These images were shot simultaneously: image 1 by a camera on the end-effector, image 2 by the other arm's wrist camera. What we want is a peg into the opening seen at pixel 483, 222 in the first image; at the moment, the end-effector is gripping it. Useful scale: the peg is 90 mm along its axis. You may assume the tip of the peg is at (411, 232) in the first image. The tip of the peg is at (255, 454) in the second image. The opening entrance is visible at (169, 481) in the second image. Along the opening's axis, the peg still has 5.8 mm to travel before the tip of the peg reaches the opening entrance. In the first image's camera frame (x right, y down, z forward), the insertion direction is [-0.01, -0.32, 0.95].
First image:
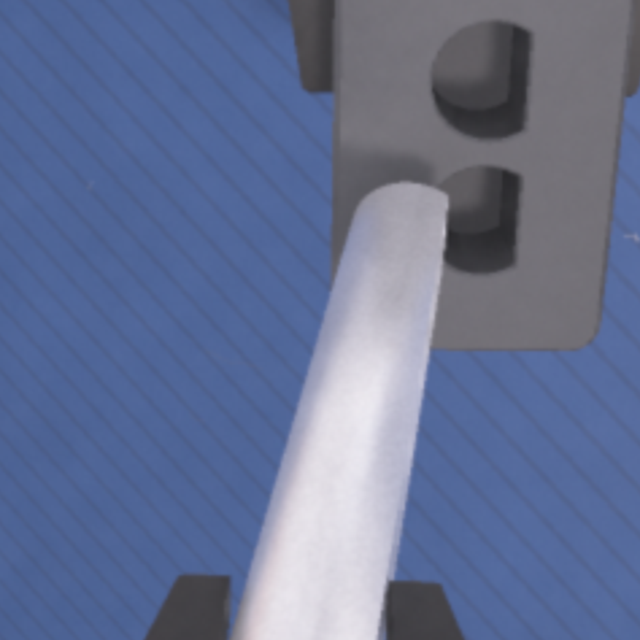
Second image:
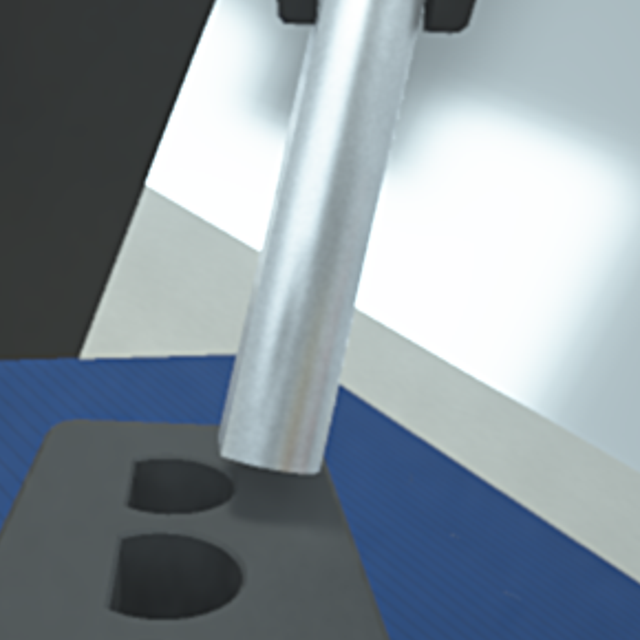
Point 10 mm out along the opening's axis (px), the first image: (491, 244)
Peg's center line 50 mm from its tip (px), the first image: (367, 441)
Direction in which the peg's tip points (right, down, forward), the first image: [0.17, -0.52, 0.84]
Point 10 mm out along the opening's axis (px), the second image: (172, 426)
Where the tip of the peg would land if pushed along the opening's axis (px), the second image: (253, 486)
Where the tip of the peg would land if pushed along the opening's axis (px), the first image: (409, 219)

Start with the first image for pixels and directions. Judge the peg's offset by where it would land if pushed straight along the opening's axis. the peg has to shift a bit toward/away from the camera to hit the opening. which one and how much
away, 4.2 mm

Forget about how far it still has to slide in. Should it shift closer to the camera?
No

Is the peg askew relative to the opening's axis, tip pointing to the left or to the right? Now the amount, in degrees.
Right, 13°

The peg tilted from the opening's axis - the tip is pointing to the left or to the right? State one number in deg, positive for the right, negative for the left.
13

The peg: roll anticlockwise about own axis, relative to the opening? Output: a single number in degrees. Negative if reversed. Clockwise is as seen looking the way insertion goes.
-2

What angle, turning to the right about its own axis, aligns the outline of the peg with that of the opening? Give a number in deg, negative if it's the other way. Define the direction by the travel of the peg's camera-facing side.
-2

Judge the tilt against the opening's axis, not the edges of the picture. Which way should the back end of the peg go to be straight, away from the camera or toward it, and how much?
Toward the camera, 10 degrees.

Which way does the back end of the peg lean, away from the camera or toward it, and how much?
Away from the camera, 10 degrees.
